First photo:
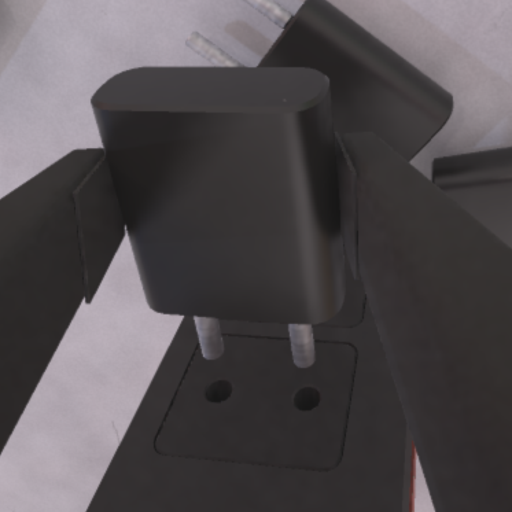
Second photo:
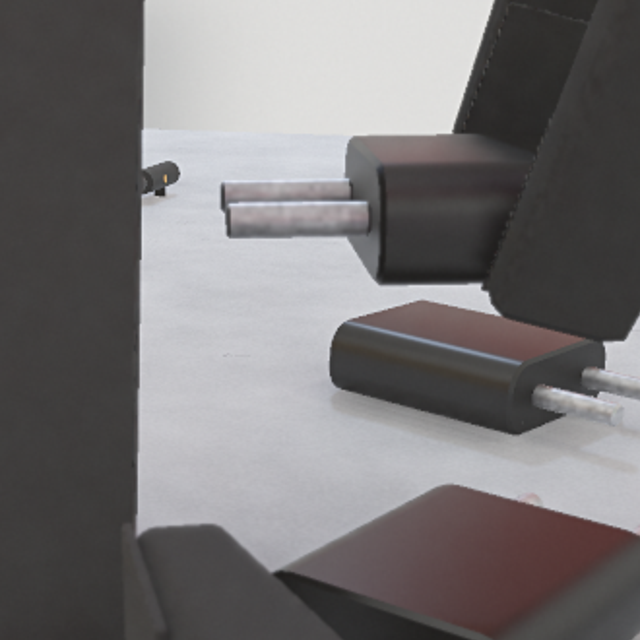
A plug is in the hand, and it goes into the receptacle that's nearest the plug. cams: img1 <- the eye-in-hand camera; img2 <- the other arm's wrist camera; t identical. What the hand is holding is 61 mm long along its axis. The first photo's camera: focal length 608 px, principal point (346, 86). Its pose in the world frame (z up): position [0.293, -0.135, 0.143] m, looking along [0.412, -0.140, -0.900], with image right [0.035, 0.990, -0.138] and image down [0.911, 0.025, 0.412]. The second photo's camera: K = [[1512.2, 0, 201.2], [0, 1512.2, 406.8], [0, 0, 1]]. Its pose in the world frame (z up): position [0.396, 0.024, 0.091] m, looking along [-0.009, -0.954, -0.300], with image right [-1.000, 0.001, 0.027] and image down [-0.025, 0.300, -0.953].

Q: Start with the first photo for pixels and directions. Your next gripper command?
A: It's lined up and straight, so guide it straight in.
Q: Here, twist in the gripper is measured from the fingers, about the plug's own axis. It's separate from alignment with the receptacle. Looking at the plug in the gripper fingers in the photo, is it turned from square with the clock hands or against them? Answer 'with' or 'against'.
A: with
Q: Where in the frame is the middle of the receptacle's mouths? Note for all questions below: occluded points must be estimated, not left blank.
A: (262, 393)
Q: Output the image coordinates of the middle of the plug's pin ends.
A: (258, 356)
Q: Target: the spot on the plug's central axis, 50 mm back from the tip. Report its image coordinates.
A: (220, 145)
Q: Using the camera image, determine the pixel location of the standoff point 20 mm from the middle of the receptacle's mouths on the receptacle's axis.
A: (251, 321)
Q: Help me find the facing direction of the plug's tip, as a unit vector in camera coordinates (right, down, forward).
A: [0.06, 0.89, 0.44]
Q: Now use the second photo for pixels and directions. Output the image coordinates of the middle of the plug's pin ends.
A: (223, 208)
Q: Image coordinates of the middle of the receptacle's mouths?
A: (139, 206)
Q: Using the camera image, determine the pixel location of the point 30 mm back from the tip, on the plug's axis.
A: (456, 204)
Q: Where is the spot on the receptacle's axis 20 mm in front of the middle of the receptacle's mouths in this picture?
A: (294, 209)
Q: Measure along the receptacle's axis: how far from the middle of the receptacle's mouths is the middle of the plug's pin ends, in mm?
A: 10.7 mm
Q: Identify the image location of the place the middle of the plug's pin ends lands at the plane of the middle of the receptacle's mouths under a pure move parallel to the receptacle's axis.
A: (139, 206)
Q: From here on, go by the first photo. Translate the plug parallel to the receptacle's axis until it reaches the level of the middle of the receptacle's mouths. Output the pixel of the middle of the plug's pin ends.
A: (264, 393)
